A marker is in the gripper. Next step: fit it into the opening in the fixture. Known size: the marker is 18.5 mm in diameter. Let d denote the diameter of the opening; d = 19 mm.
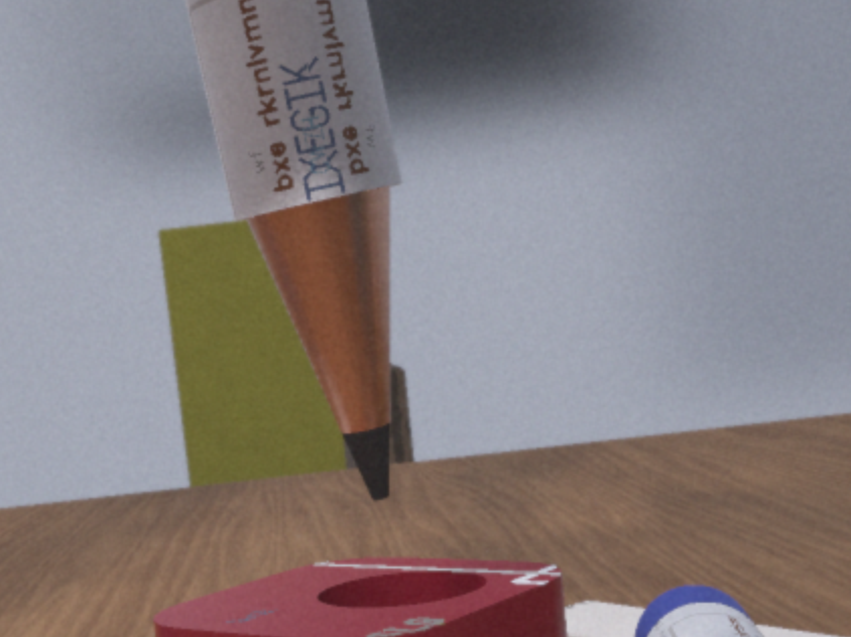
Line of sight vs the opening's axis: 79 degrees
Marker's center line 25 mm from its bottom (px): [334, 278]
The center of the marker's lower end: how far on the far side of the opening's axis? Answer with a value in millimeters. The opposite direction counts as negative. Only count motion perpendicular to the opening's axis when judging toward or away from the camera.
2.5
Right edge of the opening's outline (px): [486, 579]
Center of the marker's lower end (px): [380, 498]
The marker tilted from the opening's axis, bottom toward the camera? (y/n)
No
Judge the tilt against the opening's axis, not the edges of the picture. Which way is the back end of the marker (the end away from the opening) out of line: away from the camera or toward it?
Toward it
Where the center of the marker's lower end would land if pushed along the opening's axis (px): [389, 585]
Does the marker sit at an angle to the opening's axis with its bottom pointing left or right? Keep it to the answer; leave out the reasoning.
Right
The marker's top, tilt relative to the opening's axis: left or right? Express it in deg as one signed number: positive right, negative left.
-6
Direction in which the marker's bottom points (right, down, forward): [0.21, 0.96, 0.20]
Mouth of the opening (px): [401, 588]
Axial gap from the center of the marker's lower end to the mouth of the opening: 10.0 mm
